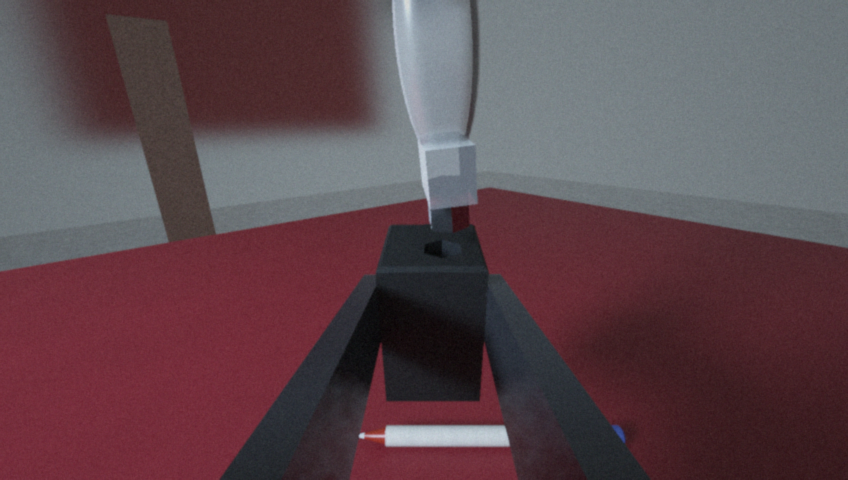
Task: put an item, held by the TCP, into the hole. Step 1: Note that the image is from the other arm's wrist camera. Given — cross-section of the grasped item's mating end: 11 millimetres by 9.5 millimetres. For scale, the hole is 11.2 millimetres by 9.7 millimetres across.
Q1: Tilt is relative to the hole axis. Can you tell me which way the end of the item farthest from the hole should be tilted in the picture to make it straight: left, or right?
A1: Right
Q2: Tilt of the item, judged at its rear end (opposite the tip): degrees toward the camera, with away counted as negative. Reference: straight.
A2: 2°
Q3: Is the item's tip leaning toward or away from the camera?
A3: It's leaning away from the camera.
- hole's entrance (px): (442, 248)
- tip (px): (449, 225)
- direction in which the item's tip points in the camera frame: [0.10, 0.90, 0.43]
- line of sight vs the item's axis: 67 degrees
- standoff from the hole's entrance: 6.6 mm
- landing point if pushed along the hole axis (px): (449, 248)
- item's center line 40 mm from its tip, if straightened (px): (452, 47)
